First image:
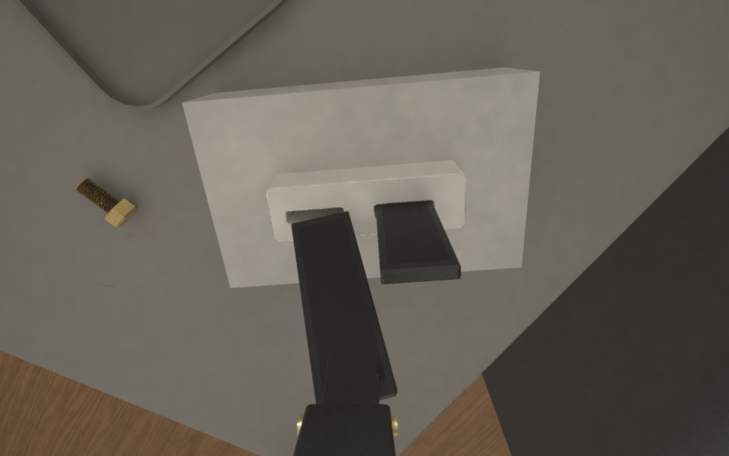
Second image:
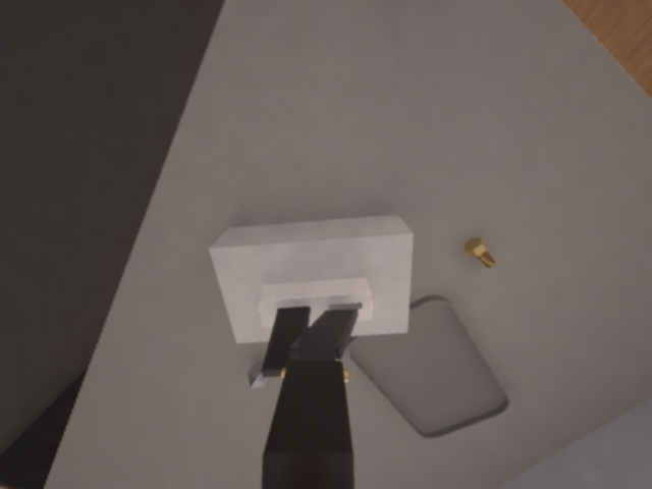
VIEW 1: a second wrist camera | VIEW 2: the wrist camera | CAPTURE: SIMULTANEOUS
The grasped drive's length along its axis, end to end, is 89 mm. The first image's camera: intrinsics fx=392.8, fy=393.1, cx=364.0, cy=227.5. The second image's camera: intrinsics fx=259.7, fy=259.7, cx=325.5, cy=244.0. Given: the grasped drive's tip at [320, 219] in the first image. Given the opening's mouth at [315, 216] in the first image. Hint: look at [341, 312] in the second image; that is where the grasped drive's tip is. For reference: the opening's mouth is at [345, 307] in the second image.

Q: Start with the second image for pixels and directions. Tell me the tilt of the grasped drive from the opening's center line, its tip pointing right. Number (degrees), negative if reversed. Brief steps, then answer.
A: Tip at [341, 312]
30 mm back along its center line: [335, 322]
If it were straight, that would be at [343, 338]
The difference has a component of 7.0 px left
At about 1.33 px/mm, that's 7.0 / 1.33 = 5.3 mm
Its rear end leans asin(5.3 / 30) = 10° that way, so its tip points right
So: 10

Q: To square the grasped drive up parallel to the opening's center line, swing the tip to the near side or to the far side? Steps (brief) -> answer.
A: Tip at [341, 312]
30 mm back along its center line: [335, 322]
If it were straight, that would be at [343, 338]
The difference has a component of 13.4 px to the near side
At about 1.03 px/mm, that's 13.4 / 1.03 = 13.0 mm
Its rear end leans asin(13.0 / 30) = 26° that way, so its tip points to the far side
So: Near side

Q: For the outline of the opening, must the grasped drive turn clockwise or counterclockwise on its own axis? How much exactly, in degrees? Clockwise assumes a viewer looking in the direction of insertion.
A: Clockwise, 3 deg

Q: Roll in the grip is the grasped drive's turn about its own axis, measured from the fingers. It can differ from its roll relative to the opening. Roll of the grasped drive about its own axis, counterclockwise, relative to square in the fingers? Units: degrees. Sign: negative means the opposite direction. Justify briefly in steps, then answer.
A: Across its tip, its midline runs from [326, 313] to [357, 312]
Square in the fingers, that would run from [326, 310] to [357, 315]
So it's rolled about 11° counterclockwise
So: 11
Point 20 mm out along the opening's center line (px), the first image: [310, 232]
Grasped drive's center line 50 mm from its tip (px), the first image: [338, 307]
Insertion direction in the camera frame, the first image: [0.00, -0.41, 0.91]
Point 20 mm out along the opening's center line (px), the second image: [346, 322]
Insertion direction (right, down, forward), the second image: [0.00, -0.41, 0.91]
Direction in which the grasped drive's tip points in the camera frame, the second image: [0.22, 0.01, 0.98]
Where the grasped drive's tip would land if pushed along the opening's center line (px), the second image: [341, 308]
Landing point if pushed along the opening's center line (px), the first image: [321, 214]

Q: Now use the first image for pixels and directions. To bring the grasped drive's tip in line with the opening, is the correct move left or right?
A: Left

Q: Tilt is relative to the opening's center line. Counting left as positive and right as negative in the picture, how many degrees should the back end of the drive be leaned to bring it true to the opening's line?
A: 19°
